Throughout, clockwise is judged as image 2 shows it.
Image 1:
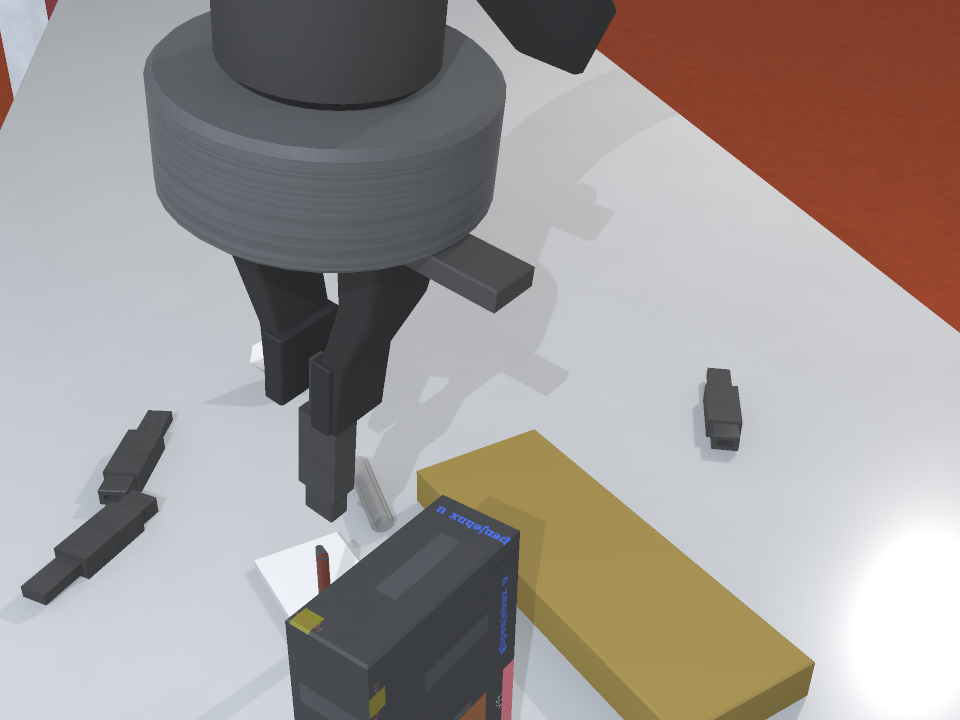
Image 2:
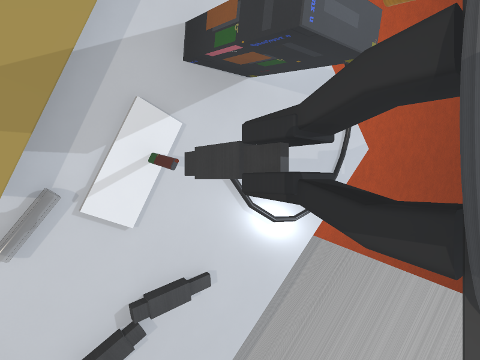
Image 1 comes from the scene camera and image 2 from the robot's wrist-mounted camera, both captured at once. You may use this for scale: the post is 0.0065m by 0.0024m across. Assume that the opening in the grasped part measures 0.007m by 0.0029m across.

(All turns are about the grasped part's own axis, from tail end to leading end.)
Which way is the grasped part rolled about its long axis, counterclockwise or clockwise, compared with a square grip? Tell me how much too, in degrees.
0°

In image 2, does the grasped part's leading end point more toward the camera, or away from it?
away
